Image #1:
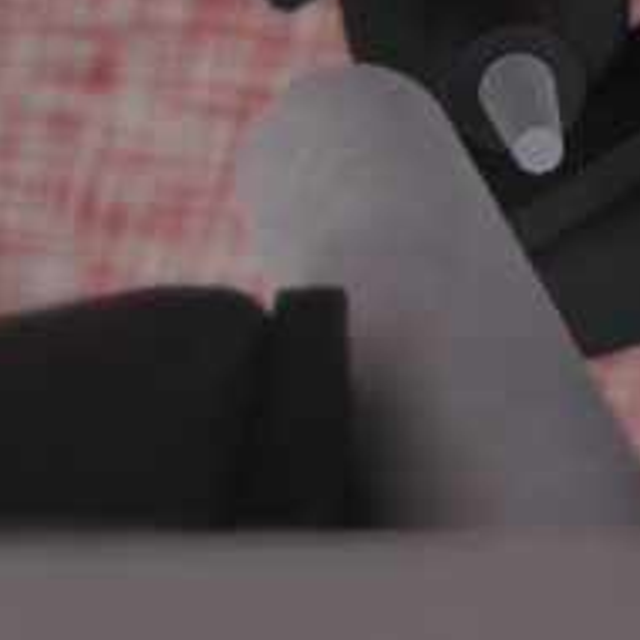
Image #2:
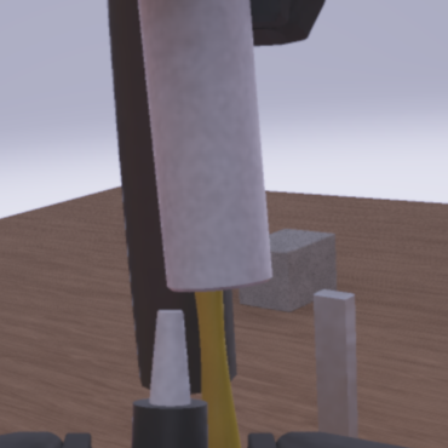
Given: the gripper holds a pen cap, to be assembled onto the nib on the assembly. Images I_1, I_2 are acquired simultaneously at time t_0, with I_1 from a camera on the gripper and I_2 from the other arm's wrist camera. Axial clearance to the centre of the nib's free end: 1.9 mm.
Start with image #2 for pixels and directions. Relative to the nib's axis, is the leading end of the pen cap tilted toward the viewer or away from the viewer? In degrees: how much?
Away, 5.0°
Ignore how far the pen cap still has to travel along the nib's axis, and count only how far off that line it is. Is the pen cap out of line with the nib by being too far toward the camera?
No
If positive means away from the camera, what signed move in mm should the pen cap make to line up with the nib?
-7.0 mm
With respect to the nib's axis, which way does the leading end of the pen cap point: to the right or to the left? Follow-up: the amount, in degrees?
Right, 5.8°
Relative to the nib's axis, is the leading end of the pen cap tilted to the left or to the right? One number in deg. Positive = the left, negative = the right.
-5.8
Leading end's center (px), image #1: (344, 166)
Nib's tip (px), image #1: (539, 150)
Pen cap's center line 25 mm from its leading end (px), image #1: (491, 484)
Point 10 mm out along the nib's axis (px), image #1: (573, 246)
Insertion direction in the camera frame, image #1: [-0.12, -0.35, 0.93]
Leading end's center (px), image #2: (219, 284)
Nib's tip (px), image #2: (170, 311)
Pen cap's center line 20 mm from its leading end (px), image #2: (197, 41)
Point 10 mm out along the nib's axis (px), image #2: (170, 182)
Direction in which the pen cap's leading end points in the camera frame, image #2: [0.10, 0.98, 0.19]
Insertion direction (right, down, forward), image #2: [0.00, 0.99, 0.11]
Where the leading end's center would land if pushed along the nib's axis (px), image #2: (219, 306)
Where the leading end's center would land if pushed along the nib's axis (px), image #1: (341, 148)
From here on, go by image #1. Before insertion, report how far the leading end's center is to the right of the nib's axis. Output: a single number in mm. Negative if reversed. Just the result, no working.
-7.7
